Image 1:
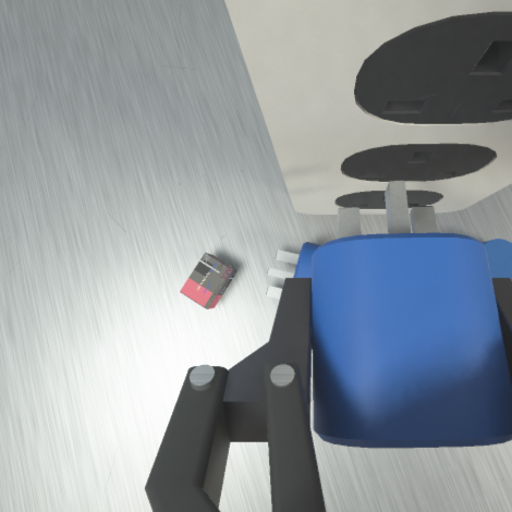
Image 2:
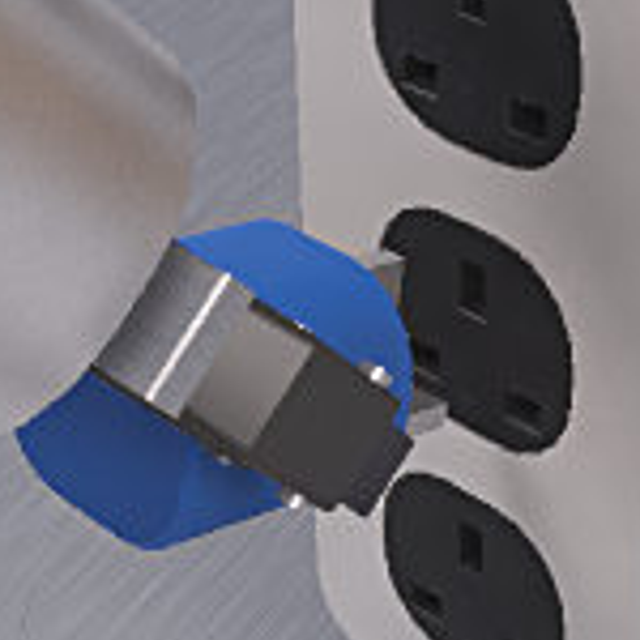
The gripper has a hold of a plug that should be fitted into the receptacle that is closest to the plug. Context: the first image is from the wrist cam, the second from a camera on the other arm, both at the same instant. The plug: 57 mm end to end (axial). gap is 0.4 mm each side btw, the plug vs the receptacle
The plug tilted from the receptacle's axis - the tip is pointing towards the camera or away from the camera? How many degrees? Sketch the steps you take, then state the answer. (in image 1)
If it were straight, the plug would be seen about 78° from end-on
It's seen about 68° from end-on
Its rear end leans 78 - 68 = 10° towards the camera, so its tip points away from the camera
Answer: away, 10 degrees
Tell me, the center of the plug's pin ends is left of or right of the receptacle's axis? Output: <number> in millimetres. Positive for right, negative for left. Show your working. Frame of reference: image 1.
Tip at [389, 196], receptacle at [414, 165]
Gap along the axis ≈ 9.4 mm
Pushed straight in, it lands at [388, 164]
Its miss has a component of 26.7 px left
Scale that way ≈ 3.56 px/mm
Offset = 26.7 / 3.56 = 7.5 mm
Answer: -7.5
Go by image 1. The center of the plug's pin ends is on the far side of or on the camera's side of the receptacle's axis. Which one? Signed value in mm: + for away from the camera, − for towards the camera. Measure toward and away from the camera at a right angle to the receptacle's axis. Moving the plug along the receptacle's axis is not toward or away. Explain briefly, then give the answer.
Image 1: tip at [389, 196], receptacle at [414, 165]
Image 2: tip at [389, 322], receptacle at [470, 331]
Let g be the gap along the axis, d the offset away from image 1's camera, and s the offset to the right in image 1
s ≈ -7.5 mm
In image 1 it looks 7.9 mm out along the axis: 0.96 g + 0.28 d + 0.01 s = 7.9
In image 2 it looks -6.9 mm across the axis (down is positive): 0.88 d + 0.47 s = -6.9
Solving: g = 9.4 mm, d = -3.8 mm
Answer: -3.8
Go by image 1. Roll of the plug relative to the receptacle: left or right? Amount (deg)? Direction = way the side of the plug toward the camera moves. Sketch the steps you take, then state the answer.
Across its tip, its midline runs from [339, 197] to [440, 195]
Matched to the receptacle, that would run from [339, 197] to [440, 195]
So it's rolled about 0°
Answer: 0 degrees
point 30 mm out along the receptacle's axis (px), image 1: [422, 271]
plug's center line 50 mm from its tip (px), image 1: [409, 398]
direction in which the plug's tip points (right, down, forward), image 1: [-0.02, -0.92, 0.40]
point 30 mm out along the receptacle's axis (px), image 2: [324, 406]
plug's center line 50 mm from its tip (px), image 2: [129, 400]
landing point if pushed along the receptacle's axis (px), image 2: [433, 301]
